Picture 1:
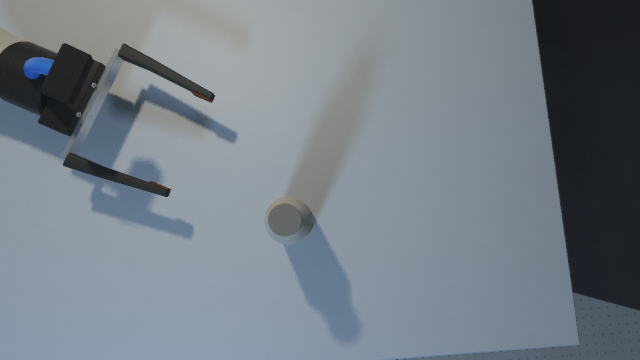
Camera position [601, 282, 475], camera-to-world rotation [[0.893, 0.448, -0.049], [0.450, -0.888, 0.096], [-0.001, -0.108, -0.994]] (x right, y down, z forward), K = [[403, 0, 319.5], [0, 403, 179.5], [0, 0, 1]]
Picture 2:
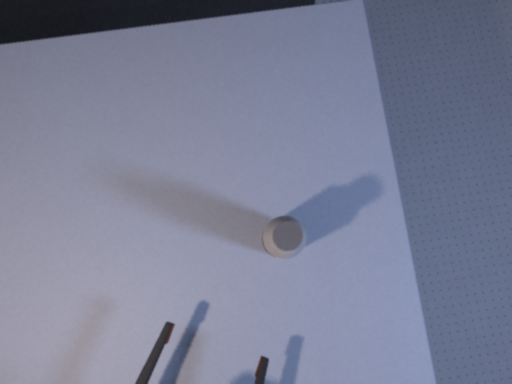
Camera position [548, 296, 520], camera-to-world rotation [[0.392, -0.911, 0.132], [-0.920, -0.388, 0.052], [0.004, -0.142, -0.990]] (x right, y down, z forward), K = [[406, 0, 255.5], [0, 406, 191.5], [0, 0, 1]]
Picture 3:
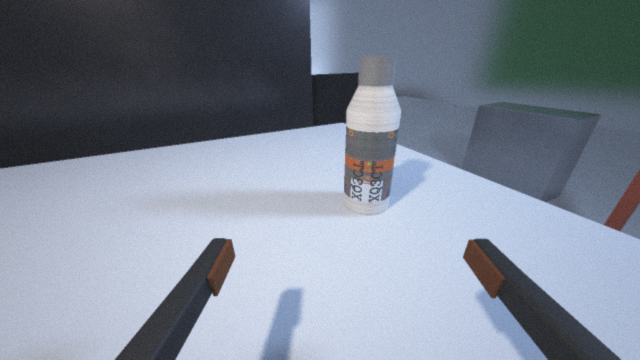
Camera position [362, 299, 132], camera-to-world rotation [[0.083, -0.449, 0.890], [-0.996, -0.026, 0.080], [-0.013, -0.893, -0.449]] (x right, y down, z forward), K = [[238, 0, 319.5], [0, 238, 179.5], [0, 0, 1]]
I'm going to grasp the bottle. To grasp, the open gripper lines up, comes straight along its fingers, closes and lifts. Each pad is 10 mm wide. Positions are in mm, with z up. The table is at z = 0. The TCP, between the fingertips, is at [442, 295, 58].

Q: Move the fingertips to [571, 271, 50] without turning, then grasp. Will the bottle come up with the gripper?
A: Yes
